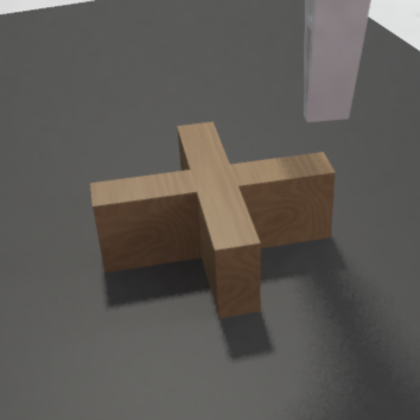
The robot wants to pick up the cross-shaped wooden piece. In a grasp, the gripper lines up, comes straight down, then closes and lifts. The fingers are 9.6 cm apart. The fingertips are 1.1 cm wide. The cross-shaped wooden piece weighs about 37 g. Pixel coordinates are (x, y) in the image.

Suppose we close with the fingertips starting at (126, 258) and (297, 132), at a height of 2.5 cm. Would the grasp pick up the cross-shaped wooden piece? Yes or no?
Yes
